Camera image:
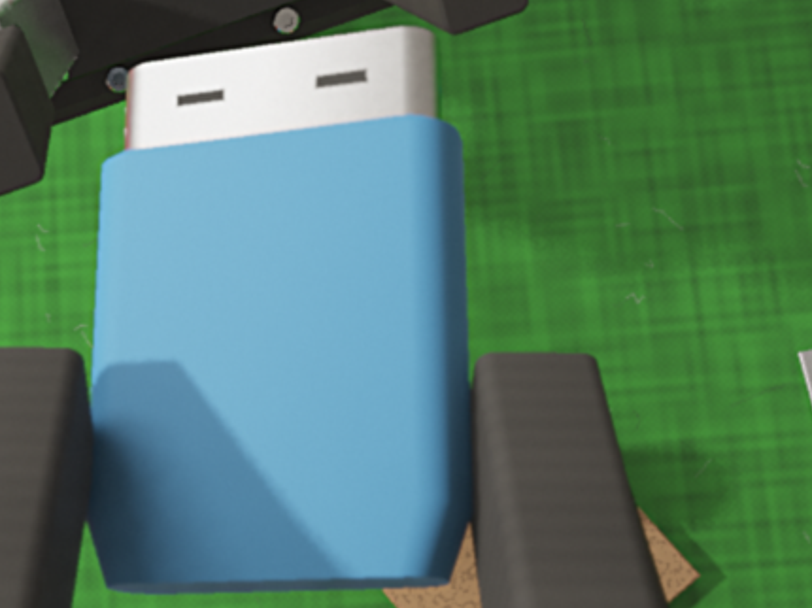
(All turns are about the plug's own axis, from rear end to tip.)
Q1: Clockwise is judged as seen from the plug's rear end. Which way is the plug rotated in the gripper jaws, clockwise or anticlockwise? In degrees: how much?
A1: anticlockwise, 16 degrees

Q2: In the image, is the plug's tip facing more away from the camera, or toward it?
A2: away

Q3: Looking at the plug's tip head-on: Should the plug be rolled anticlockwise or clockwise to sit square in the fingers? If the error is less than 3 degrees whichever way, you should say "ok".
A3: anticlockwise
